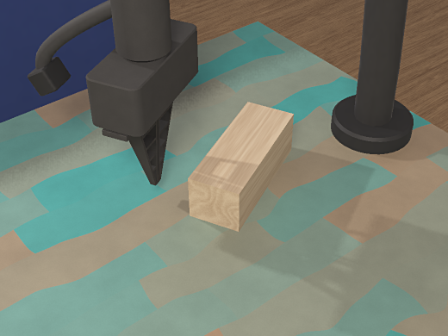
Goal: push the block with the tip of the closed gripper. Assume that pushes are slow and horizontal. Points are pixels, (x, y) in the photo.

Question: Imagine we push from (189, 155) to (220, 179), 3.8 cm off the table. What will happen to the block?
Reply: It slides, and turns counterclockwise by about 20° (seen from above).
